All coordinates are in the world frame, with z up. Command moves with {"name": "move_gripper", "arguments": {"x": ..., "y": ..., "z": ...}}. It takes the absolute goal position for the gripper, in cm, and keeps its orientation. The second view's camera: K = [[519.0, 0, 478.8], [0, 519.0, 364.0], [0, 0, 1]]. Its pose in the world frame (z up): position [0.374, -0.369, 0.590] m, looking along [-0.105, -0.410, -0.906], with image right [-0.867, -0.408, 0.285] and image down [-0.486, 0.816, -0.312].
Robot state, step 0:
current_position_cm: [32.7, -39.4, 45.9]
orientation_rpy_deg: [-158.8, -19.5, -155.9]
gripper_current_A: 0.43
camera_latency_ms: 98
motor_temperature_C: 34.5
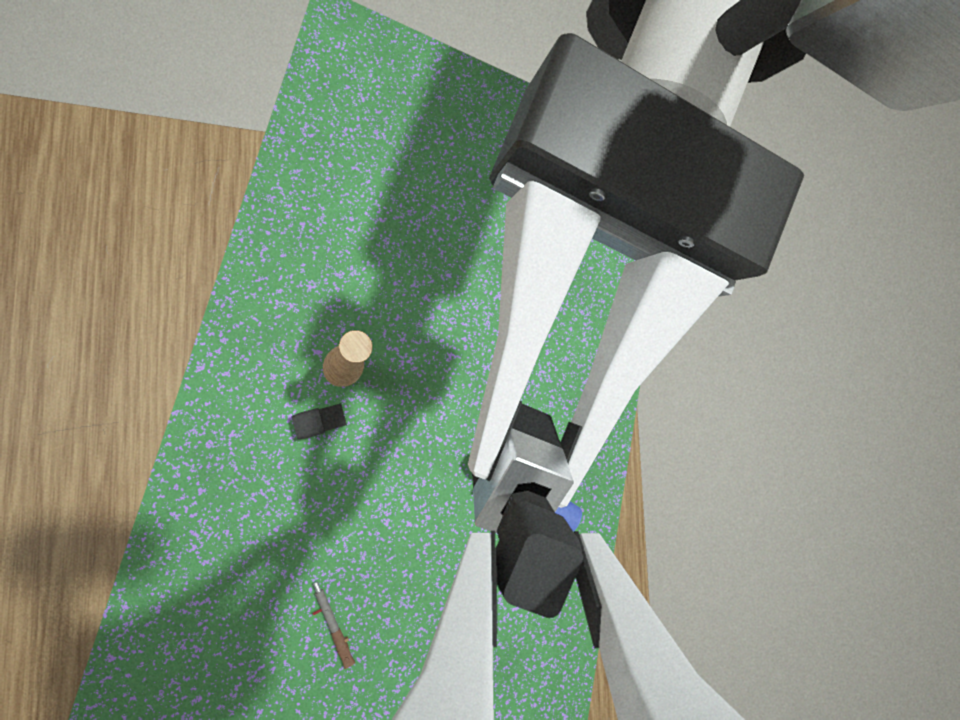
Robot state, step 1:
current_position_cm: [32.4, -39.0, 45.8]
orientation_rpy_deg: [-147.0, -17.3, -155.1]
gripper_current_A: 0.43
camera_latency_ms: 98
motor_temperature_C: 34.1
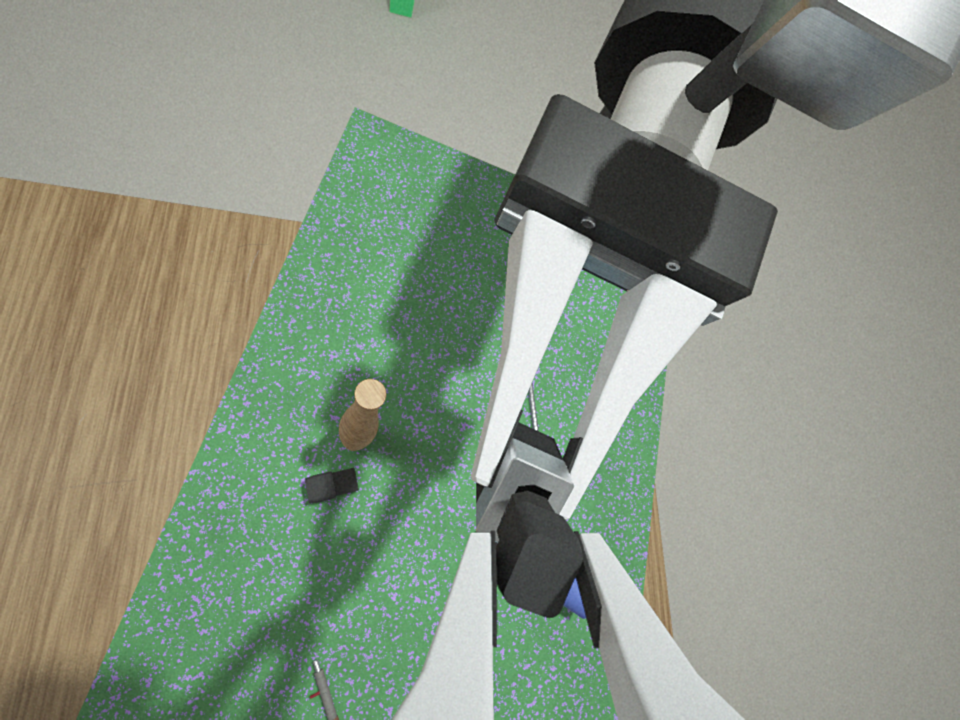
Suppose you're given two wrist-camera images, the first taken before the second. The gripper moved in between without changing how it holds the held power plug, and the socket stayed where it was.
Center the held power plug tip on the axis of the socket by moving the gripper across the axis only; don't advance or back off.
{"name": "move_gripper", "arguments": {"x": 32.2, "y": -39.0, "z": 45.8}}

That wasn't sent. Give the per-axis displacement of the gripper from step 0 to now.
[-0.3, 0.4, -0.1]
